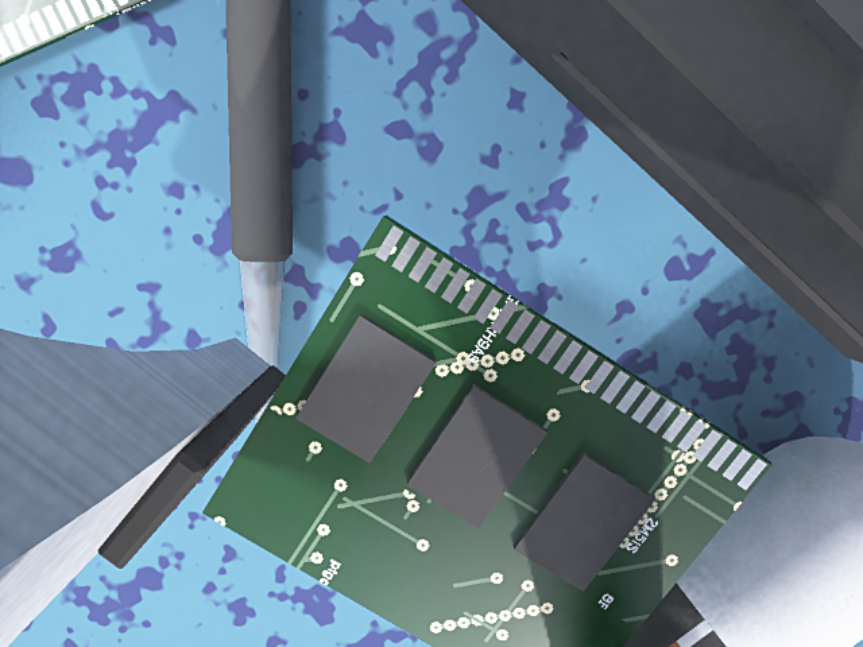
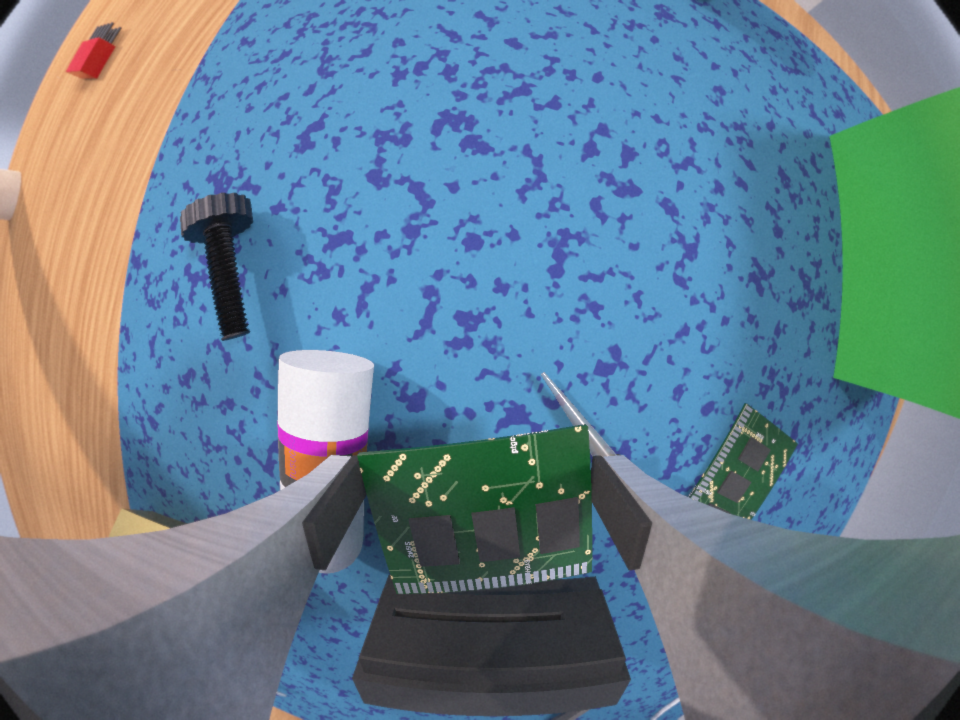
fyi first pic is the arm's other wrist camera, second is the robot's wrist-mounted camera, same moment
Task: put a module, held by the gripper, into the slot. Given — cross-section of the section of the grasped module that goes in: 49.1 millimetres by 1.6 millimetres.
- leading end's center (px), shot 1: [583, 341]
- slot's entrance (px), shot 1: [721, 208]
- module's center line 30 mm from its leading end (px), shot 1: [430, 555]
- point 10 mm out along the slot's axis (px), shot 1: [659, 275]
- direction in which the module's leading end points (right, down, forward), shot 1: [0.54, -0.82, -0.19]
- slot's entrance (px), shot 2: [478, 618]
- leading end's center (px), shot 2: [493, 586]
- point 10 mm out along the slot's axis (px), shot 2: [478, 596]
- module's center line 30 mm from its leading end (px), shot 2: [477, 483]
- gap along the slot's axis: 21.4 mm
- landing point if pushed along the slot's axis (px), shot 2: [491, 635]
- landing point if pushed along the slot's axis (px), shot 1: [725, 183]
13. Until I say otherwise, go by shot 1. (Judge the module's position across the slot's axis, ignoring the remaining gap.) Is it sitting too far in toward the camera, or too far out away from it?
Too far in toward the camera
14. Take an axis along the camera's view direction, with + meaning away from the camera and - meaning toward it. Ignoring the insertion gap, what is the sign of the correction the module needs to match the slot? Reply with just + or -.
+
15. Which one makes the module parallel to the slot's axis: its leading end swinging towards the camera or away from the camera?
away
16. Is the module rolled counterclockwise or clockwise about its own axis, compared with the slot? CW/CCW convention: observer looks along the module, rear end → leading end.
counterclockwise
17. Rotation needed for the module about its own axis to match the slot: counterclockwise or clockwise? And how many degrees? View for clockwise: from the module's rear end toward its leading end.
clockwise, 2 degrees
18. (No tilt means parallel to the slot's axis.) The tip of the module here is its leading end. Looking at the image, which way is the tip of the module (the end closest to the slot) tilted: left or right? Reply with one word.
left
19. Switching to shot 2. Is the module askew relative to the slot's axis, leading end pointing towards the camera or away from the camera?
towards
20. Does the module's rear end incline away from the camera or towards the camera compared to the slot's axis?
away
